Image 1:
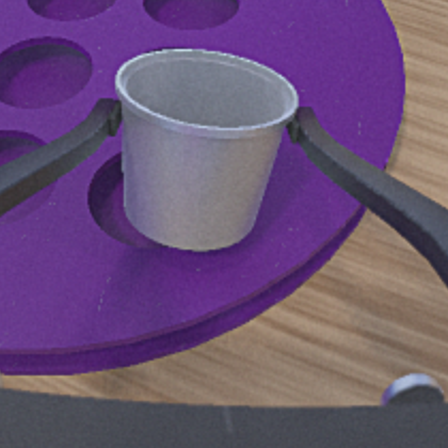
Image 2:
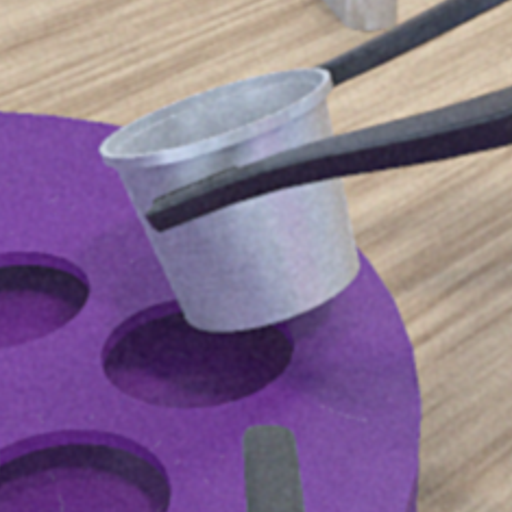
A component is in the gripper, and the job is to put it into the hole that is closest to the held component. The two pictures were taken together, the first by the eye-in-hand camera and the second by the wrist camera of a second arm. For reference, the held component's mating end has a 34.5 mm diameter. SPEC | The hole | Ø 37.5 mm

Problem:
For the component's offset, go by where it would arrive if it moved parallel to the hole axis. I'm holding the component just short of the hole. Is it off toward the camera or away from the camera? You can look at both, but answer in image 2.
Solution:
It's off away from the camera.
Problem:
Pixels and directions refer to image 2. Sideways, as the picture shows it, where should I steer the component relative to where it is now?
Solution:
Further left
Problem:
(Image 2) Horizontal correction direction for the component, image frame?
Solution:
left
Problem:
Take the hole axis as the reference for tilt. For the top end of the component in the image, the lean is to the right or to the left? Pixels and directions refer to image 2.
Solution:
left
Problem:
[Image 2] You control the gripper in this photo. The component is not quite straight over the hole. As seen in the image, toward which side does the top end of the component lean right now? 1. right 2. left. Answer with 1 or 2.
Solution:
2
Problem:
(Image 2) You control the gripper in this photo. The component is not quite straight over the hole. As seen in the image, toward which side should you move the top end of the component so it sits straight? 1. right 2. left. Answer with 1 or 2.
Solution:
1
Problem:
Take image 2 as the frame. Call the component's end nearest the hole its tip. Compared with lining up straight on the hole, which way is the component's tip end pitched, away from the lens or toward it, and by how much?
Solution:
Toward the lens, 12.9°
